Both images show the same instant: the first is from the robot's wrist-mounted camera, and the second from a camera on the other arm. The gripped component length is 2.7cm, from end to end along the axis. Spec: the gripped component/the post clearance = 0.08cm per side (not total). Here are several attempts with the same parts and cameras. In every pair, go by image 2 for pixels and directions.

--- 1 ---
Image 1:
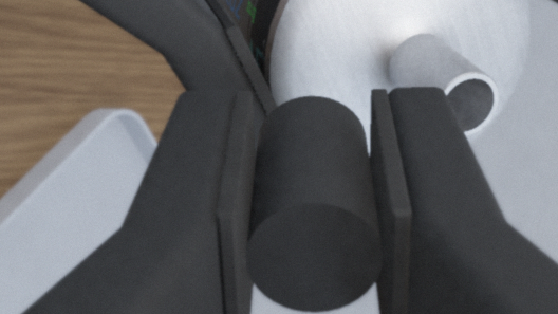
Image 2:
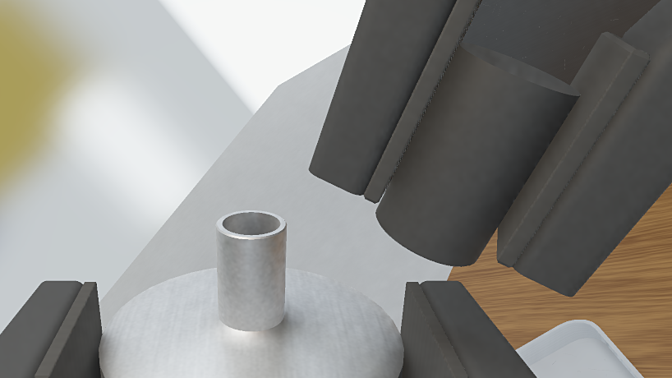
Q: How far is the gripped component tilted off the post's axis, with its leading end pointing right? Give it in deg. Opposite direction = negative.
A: -19

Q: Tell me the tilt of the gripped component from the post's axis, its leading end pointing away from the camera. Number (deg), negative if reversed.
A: 4

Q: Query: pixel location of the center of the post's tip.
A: x=251, y=223

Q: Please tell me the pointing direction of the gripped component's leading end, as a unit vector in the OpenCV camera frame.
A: [-0.32, 0.81, 0.49]

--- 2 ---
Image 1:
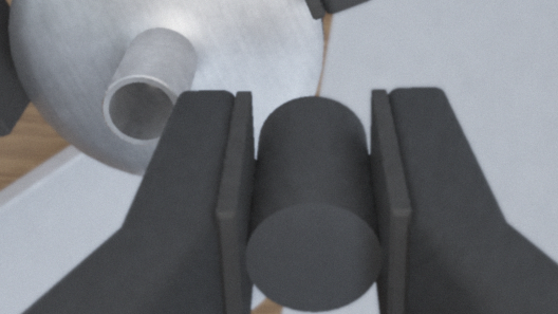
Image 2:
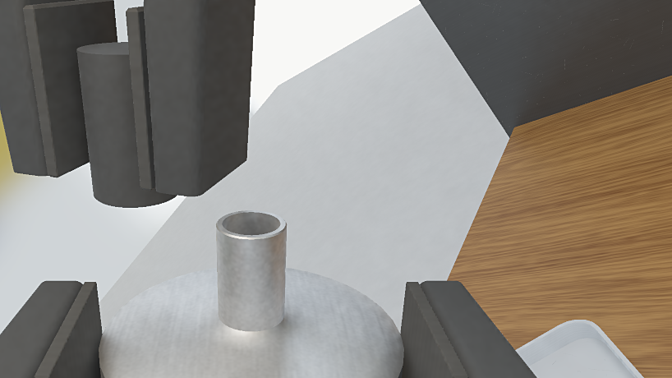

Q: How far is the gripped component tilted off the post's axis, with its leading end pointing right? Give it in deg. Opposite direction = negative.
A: 0

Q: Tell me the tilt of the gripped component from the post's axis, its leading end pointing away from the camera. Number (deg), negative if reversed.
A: 0

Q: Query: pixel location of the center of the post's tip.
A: x=251, y=223

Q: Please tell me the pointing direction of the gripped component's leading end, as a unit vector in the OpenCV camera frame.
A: [0.00, 0.91, 0.42]

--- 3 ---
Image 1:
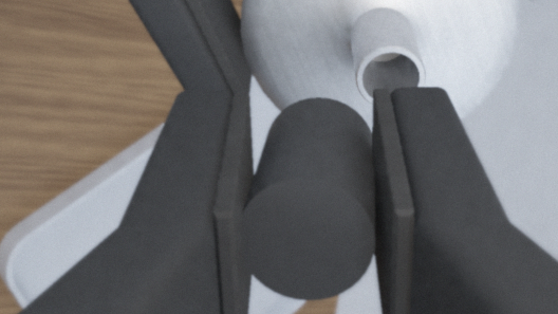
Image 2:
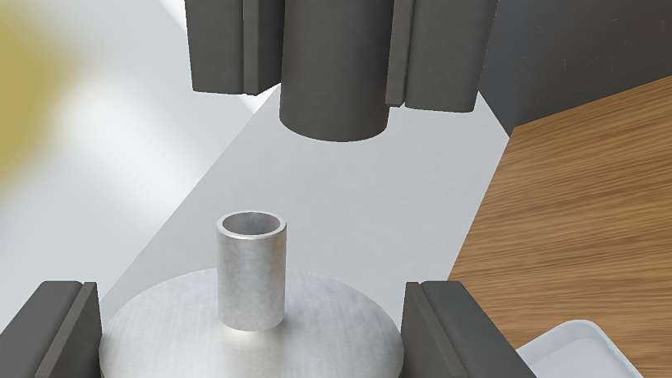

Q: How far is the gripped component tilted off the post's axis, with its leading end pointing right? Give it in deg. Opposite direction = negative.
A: -2

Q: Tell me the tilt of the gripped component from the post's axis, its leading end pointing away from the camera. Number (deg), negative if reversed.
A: 9

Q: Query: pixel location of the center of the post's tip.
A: x=251, y=223

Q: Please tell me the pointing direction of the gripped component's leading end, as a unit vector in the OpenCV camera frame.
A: [-0.03, 0.84, 0.55]
